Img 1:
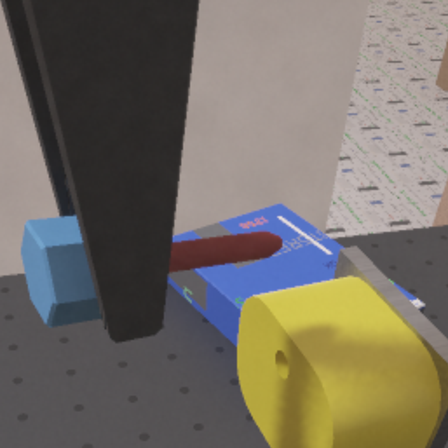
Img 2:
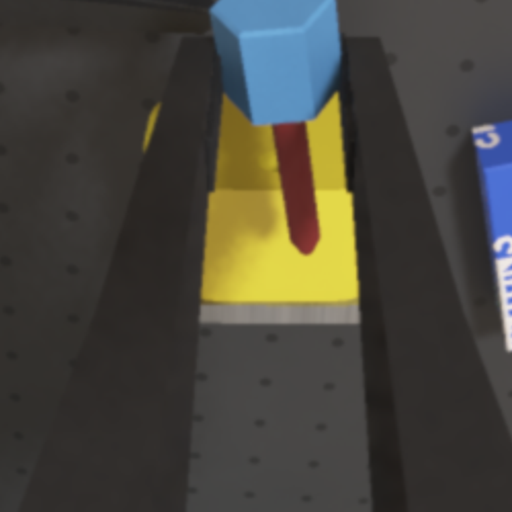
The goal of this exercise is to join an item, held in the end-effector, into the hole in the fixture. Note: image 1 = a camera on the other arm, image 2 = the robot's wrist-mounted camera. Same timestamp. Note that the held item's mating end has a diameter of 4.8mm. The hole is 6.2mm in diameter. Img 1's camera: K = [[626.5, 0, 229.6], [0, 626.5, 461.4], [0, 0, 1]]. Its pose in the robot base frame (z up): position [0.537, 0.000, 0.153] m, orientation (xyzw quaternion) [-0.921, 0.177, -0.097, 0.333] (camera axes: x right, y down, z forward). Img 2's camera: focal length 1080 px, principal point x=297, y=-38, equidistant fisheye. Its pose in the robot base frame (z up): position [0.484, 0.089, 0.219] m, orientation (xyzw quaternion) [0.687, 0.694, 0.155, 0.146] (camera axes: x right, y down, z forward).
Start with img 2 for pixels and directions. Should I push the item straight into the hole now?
No. Swing the item's back end 7° to the right and 7° away from the viewer, pivoting on its tip. Shift the item 5 mm to the left and 26 mm away from the viewer. Then push it straight in.
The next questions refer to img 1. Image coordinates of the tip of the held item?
x=278, y=242
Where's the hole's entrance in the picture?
x=281, y=364
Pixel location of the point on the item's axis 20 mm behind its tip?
x=183, y=255
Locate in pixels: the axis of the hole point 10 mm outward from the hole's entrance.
x=239, y=374
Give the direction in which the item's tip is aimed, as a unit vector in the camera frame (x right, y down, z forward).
[0.85, -0.27, 0.45]
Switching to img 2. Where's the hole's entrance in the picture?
x=275, y=161
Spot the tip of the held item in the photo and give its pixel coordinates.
x=306, y=249
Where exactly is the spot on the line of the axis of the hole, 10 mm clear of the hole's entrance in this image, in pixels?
x=276, y=112
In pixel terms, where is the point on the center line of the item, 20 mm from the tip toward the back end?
x=292, y=152
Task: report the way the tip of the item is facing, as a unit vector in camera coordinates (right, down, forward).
[0.10, 0.85, 0.52]
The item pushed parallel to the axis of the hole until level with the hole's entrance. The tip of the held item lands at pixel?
x=306, y=258
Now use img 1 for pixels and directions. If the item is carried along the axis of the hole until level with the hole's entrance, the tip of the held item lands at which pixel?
x=287, y=241
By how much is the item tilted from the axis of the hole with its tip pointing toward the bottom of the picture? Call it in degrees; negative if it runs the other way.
1
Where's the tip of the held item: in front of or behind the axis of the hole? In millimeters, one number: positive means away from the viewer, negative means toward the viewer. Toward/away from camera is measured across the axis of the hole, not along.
-13
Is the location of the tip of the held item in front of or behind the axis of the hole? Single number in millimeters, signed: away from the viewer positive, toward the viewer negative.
-13
